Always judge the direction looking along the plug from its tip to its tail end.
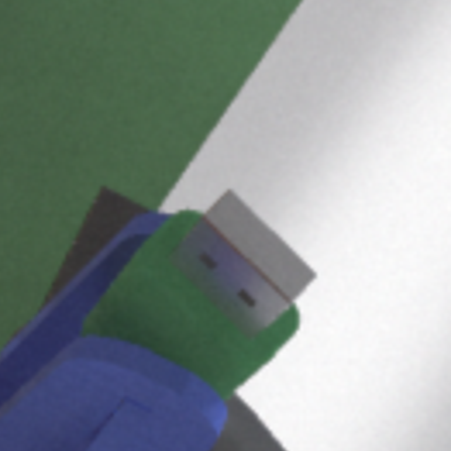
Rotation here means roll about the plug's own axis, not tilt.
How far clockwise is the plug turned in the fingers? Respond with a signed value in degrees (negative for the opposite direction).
18

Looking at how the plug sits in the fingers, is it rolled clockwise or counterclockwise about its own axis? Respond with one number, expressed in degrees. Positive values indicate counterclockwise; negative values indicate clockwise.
-18
